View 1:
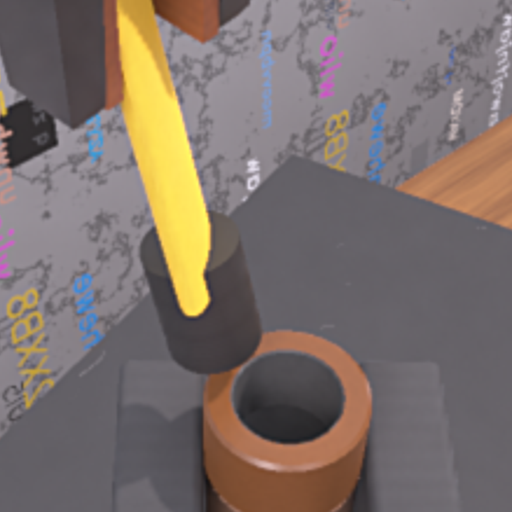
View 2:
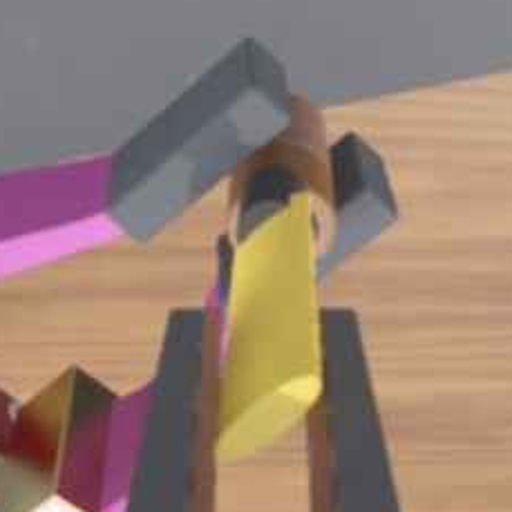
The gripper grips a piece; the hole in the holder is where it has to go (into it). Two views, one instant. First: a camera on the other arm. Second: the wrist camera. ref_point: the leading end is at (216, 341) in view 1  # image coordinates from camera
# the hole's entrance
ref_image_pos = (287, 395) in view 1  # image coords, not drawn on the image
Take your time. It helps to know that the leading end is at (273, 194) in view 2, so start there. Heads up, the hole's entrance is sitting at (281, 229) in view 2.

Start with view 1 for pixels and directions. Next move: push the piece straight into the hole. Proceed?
No. Swing the piece's rear end 12 degrees right and 8 degrees to the near side, pivoting on its leading end. Shift the piece 6.8 mm right and 4.1 mm to the near side. Then guide it straight in.
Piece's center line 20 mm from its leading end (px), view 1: (168, 170)
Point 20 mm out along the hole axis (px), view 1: (301, 254)
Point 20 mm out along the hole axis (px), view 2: (284, 338)
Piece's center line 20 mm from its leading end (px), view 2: (271, 266)
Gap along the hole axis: 2.3 mm
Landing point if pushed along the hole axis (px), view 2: (273, 183)
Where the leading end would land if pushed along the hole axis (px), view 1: (216, 355)

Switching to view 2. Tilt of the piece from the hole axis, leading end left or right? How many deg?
1 degree right

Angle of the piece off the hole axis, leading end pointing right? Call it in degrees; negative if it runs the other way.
1

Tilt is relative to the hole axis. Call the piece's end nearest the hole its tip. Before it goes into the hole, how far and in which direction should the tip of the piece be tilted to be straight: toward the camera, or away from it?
14° toward the camera

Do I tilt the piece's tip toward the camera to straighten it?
Yes.
